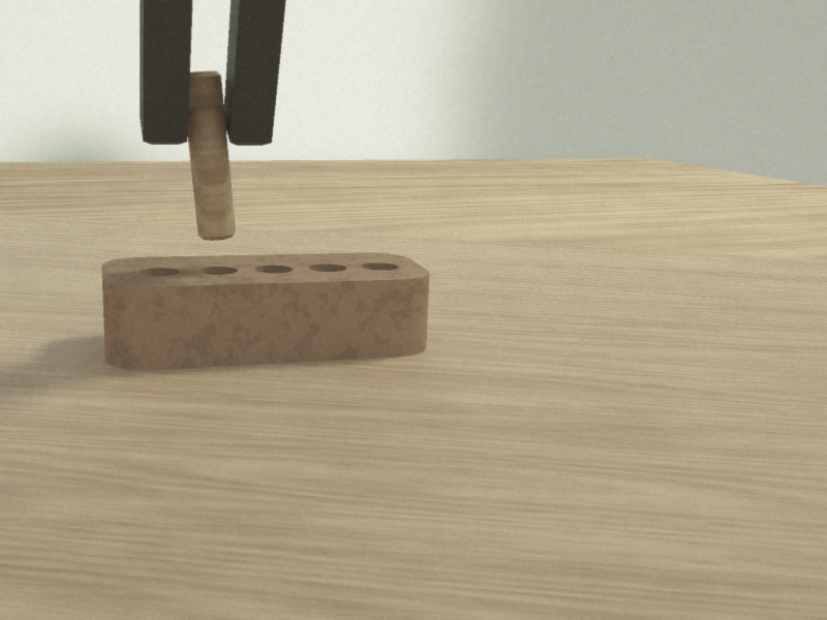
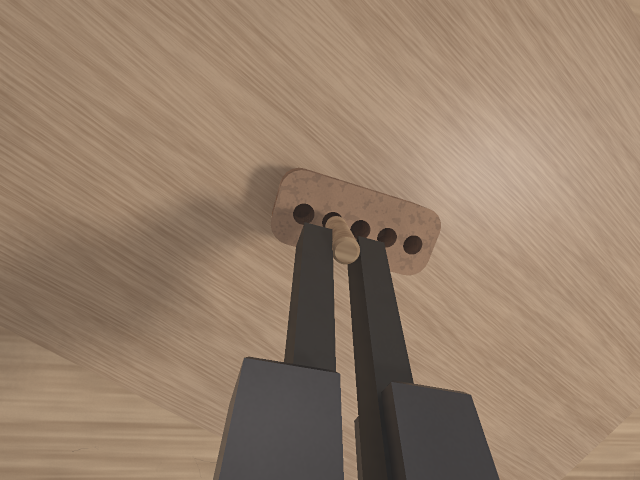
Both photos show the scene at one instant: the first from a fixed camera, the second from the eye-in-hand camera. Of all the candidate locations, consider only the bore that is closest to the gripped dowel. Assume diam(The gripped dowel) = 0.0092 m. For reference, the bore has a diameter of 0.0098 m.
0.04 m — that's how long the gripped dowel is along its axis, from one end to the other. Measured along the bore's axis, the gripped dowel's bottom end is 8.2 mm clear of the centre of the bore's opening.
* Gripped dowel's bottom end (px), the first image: (217, 237)
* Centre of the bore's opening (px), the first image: (217, 270)
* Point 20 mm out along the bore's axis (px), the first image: (216, 189)
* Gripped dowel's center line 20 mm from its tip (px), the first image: (209, 155)
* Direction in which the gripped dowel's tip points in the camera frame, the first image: [0.04, 0.96, 0.27]
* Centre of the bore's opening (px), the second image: (332, 222)
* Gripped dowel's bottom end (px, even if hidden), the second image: (335, 226)
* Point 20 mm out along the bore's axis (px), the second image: (340, 233)
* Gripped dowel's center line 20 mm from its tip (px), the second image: (340, 237)
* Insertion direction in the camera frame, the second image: [-0.14, -0.26, 0.96]
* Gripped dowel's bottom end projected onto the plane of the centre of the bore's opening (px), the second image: (332, 221)
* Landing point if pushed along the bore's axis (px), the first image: (217, 270)
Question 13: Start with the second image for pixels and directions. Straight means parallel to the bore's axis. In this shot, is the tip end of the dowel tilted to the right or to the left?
It's tilted to the right.
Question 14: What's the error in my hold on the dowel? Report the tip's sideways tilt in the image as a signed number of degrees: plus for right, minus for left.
5°
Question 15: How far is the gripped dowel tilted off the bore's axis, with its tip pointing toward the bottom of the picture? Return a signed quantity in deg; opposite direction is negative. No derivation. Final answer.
1
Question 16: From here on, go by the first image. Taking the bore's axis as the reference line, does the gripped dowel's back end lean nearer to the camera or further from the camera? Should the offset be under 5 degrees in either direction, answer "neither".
neither
